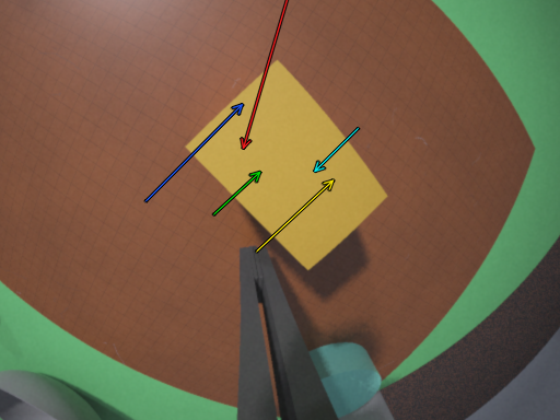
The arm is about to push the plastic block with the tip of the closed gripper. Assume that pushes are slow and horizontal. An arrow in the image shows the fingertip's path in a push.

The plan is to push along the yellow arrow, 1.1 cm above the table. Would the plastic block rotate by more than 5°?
Yes.
